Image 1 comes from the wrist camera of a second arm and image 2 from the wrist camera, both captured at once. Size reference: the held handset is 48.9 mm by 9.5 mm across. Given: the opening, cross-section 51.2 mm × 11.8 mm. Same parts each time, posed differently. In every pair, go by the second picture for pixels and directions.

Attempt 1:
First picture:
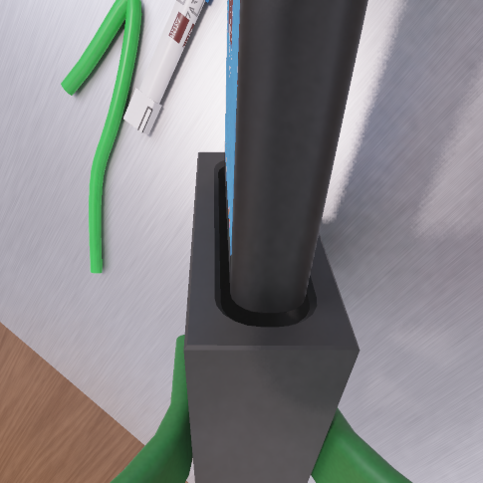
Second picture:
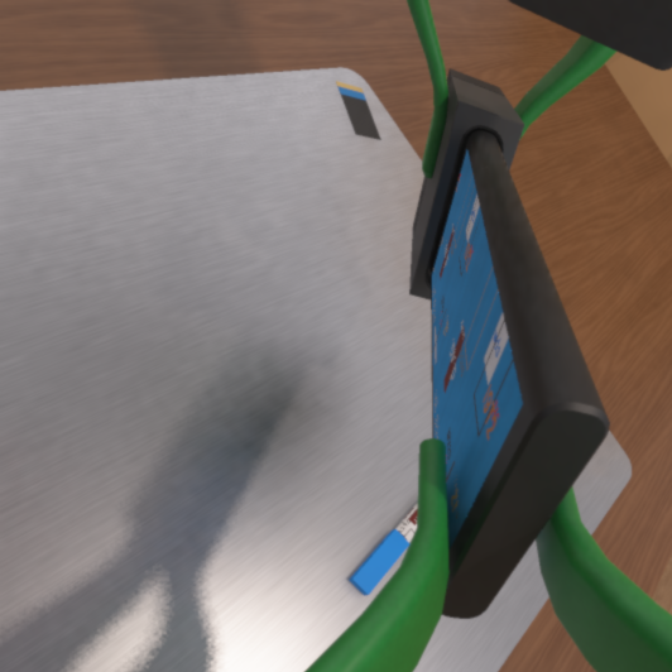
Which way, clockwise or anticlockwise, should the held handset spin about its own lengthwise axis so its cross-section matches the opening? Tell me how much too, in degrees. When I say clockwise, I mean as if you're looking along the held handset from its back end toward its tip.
0°
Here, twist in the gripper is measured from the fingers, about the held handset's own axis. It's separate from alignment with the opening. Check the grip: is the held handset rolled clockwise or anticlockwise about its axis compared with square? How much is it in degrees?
18° clockwise
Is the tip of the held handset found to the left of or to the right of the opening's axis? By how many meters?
0.0004 m right
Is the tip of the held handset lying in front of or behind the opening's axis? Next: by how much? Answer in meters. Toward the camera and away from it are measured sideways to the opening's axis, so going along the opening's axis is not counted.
0.0008 m in front
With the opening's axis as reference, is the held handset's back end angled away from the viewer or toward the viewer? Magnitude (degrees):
1° away

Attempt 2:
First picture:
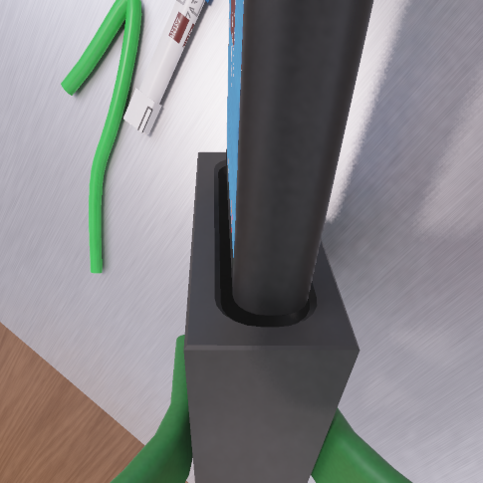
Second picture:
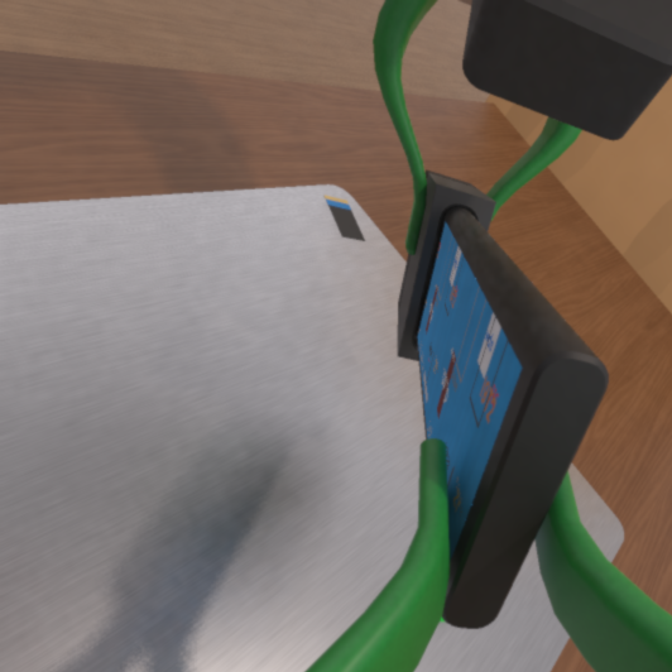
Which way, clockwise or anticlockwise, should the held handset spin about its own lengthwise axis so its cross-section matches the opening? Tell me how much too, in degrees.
0°
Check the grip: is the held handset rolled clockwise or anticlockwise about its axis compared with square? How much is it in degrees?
17° clockwise
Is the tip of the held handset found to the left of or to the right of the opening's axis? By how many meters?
0.0001 m left
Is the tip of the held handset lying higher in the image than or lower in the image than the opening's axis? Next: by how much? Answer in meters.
0.0011 m higher
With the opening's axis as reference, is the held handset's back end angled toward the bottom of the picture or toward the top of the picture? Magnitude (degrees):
0°

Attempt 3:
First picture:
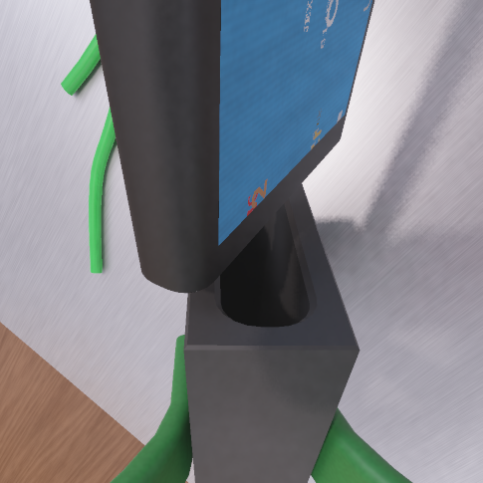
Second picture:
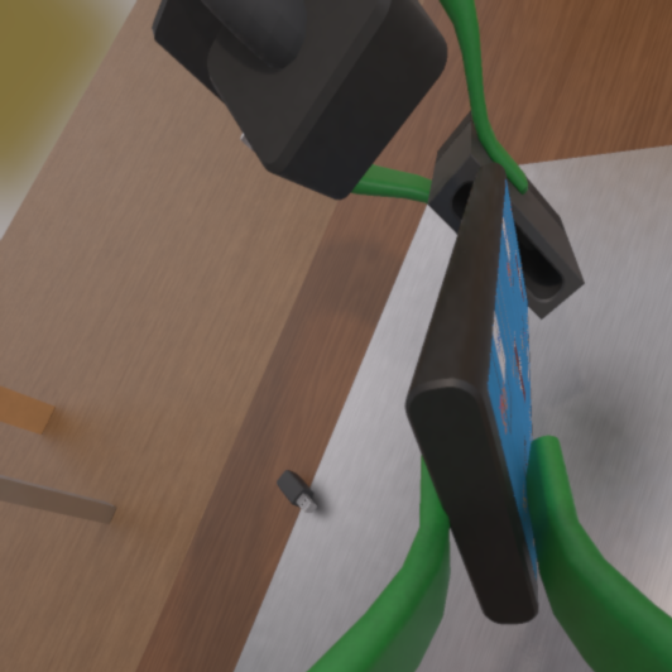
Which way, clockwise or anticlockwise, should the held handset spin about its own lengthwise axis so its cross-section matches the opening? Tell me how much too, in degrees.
31° anticlockwise
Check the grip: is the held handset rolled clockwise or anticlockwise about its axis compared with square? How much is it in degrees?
14° anticlockwise
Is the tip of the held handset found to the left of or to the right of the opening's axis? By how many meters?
0.0021 m left
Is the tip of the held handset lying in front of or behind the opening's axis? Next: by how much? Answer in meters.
0.0035 m in front
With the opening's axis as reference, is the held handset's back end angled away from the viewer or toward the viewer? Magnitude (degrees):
5° toward

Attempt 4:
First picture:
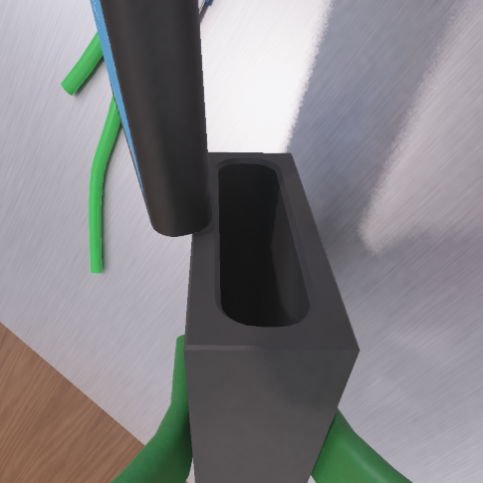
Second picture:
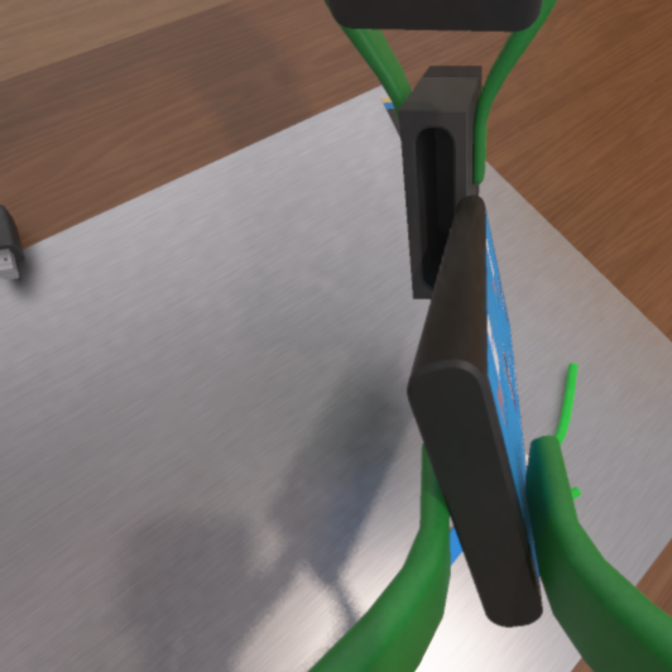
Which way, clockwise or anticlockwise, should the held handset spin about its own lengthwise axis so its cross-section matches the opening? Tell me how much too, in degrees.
15° clockwise
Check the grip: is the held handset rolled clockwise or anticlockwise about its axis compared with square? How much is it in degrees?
14° anticlockwise
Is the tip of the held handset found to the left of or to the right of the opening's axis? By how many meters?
0.0201 m right
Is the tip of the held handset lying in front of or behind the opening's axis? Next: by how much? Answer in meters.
0.0119 m behind
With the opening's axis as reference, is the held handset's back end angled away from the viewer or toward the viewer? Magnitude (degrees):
11° toward
